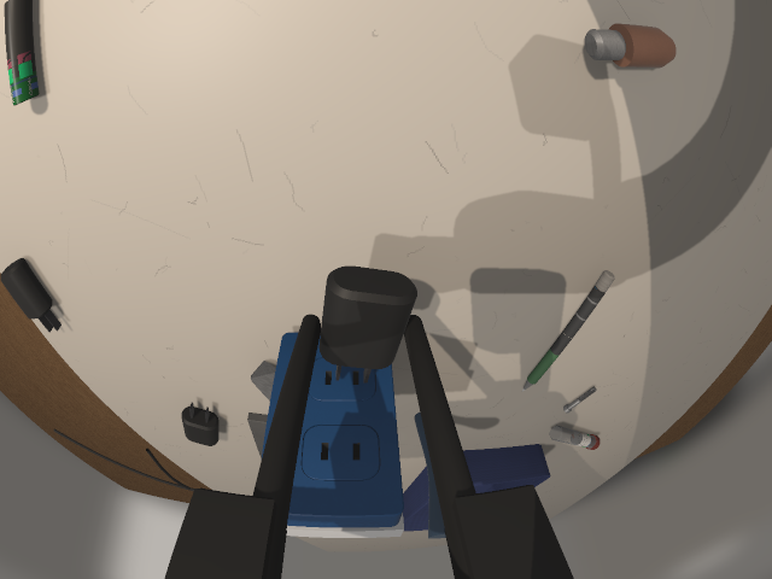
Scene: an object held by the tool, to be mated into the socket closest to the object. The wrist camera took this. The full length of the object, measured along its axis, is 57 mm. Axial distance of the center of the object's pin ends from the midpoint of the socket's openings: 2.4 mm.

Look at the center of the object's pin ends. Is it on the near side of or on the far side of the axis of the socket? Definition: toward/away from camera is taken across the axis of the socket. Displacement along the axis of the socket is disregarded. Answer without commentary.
near side
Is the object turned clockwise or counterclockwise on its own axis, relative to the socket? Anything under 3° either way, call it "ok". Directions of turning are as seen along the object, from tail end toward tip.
ok
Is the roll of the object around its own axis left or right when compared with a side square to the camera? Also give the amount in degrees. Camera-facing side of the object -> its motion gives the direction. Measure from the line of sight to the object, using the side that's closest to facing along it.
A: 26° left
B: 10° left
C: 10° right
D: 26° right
C
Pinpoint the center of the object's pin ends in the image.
[351, 376]
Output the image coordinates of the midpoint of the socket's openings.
[342, 377]
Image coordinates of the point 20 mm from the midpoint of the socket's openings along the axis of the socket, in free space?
[339, 350]
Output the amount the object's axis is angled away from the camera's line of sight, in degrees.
35
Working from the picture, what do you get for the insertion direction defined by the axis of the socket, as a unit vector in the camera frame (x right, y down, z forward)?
[-0.04, 0.77, 0.64]
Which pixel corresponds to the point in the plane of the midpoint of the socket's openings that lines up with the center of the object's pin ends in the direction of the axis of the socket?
[351, 379]
